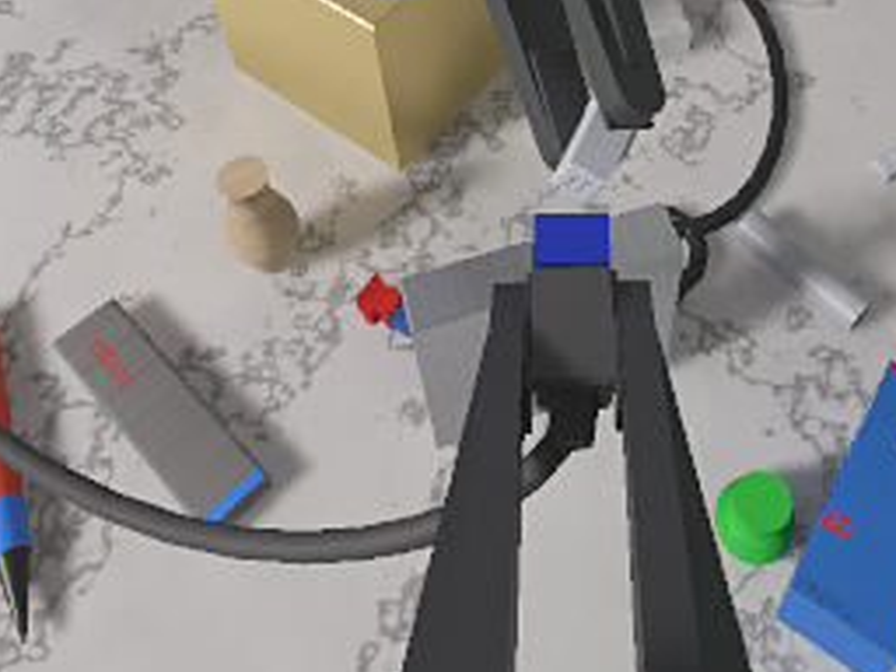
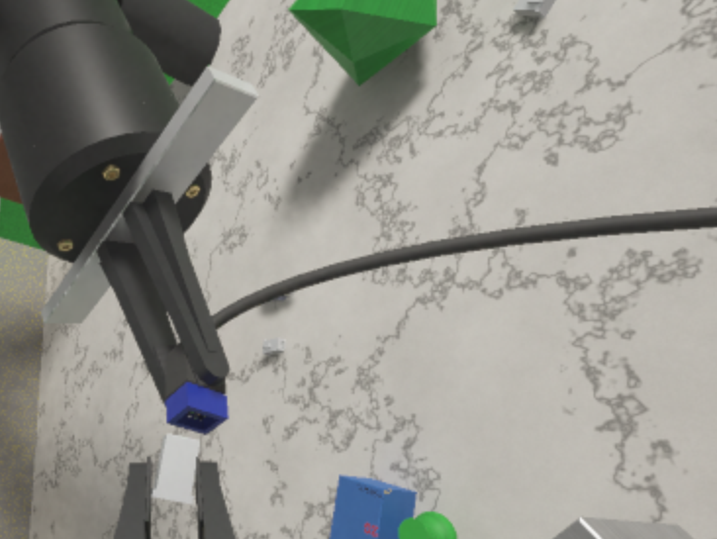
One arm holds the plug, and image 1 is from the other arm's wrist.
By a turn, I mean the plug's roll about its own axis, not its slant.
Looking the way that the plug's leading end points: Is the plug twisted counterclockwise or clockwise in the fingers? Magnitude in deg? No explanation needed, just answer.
Clockwise, 9°

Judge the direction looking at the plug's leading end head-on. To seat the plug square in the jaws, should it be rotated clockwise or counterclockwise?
Clockwise

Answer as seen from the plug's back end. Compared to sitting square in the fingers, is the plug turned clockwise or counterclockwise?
Clockwise
